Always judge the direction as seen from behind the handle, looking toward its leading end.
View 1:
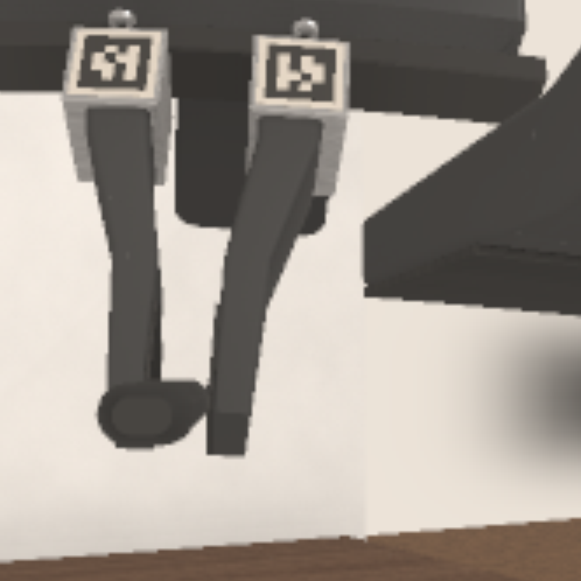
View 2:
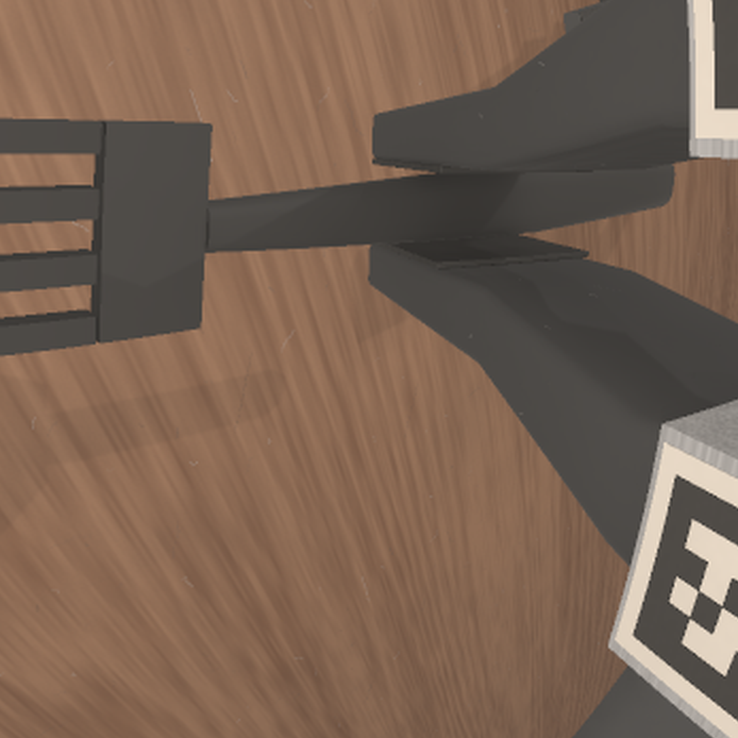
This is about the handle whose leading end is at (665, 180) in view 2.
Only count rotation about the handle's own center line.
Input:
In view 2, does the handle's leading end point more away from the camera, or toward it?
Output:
away
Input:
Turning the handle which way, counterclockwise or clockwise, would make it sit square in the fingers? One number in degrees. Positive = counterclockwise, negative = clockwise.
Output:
5
